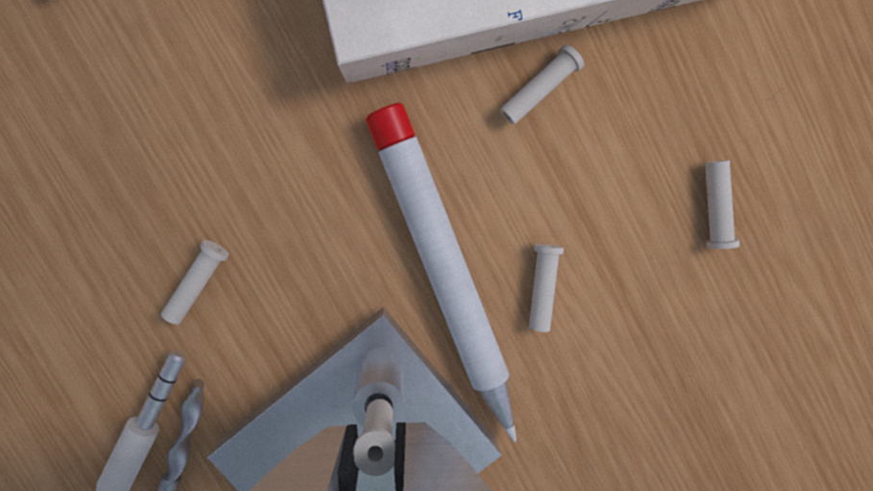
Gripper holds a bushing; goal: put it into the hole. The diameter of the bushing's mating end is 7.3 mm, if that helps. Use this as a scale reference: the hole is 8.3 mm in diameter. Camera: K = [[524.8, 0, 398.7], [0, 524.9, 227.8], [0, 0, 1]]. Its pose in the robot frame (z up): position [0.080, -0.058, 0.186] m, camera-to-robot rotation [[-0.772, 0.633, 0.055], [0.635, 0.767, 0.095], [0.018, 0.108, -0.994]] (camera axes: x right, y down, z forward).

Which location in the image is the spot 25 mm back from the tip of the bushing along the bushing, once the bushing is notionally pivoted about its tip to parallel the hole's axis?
(377, 461)
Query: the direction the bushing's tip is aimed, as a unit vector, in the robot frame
[0.09, 0.12, -0.99]
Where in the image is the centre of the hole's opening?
(378, 406)
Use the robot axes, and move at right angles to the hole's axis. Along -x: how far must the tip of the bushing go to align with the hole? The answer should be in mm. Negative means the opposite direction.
-1
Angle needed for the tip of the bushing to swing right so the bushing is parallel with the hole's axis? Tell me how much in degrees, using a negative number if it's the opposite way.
-1.1
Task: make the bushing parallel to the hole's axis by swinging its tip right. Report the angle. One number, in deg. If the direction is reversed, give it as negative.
-1.1
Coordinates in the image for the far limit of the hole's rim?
(377, 420)
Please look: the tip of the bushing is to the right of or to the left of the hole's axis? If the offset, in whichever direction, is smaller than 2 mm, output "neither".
neither
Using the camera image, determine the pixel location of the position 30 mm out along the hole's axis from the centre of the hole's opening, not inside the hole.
(375, 464)
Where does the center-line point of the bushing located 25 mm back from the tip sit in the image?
(376, 445)
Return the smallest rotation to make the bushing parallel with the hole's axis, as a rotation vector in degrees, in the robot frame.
[-7, 5, 0]
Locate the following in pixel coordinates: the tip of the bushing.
(379, 412)
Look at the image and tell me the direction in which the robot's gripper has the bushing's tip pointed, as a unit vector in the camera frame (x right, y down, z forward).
[-0.01, 0.04, 1.00]
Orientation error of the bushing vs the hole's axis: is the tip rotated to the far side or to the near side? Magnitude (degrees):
far side, 8.6 deg
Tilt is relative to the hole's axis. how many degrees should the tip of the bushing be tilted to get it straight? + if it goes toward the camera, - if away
+8.6°
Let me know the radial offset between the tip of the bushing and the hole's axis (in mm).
1 mm
